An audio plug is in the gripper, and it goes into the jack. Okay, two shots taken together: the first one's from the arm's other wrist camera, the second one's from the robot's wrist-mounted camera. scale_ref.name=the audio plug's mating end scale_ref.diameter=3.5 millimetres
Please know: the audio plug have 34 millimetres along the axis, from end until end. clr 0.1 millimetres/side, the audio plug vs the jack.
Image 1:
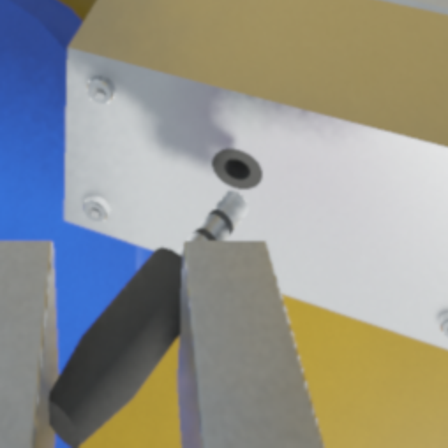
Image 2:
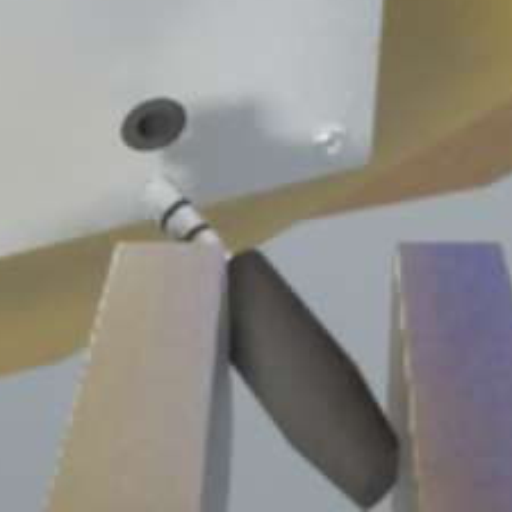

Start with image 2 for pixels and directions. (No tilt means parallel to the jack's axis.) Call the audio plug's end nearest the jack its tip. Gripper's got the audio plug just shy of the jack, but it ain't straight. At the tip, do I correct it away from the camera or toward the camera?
Away
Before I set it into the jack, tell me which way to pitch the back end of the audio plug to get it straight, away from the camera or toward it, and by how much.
Toward the camera by 2°
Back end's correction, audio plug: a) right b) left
b
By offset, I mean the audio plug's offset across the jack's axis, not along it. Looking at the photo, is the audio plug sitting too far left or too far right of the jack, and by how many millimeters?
Too far left, 1.5 mm
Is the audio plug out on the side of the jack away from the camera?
Yes
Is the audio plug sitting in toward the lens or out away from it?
out
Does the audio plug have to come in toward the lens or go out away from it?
in
